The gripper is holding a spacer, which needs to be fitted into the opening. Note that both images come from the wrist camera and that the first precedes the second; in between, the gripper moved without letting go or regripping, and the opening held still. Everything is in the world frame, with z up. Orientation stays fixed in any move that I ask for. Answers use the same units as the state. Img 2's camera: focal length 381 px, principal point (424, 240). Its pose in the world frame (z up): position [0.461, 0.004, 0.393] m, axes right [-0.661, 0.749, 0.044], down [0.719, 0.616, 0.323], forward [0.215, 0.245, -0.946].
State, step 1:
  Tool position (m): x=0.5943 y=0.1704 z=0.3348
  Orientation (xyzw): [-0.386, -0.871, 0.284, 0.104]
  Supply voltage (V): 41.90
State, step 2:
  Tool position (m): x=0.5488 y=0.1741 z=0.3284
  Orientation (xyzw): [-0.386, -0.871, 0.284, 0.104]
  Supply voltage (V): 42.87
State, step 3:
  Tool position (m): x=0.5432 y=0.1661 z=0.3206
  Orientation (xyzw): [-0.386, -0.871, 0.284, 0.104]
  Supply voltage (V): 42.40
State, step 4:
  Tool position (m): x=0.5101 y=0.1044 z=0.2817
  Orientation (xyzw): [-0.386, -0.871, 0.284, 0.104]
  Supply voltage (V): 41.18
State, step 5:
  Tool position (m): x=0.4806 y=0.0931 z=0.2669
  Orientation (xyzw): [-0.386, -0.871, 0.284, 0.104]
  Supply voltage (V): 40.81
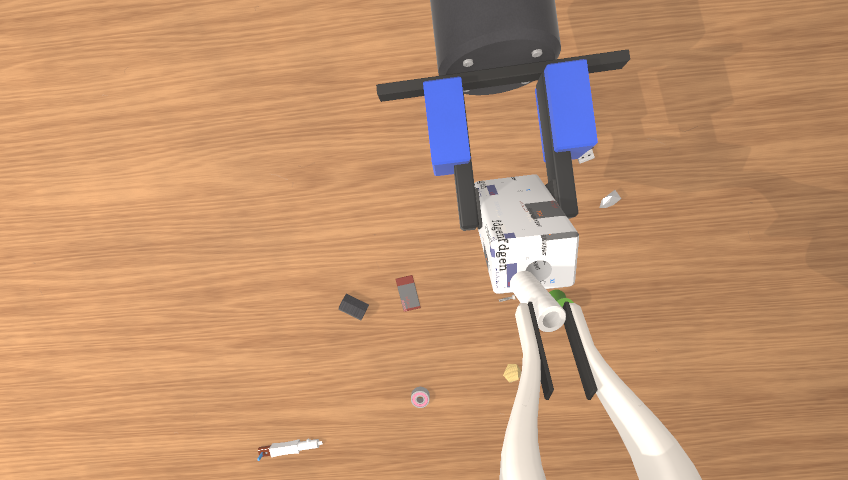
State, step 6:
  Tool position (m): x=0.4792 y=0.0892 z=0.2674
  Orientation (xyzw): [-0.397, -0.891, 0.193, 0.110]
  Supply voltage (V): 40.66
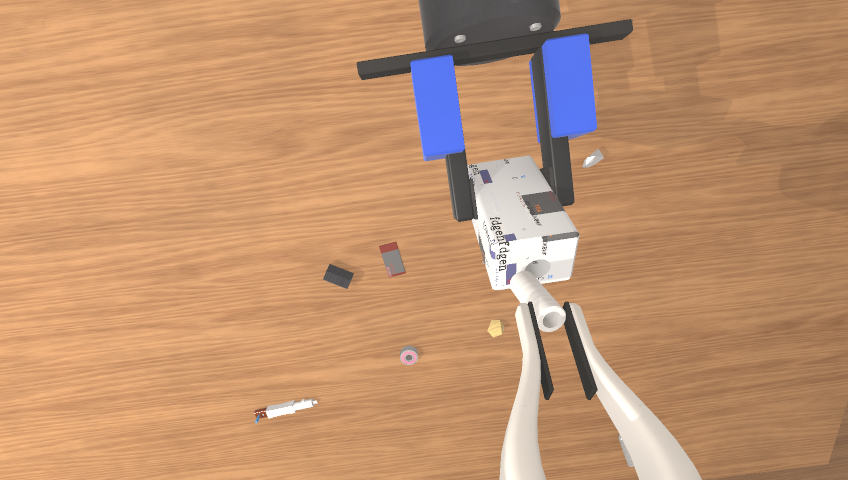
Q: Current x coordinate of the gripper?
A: 0.4792 m
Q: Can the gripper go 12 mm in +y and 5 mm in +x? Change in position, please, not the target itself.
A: x=0.0050 y=0.0120 z=0.0000
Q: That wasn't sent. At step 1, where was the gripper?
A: x=0.5943 y=0.1704 z=0.3348
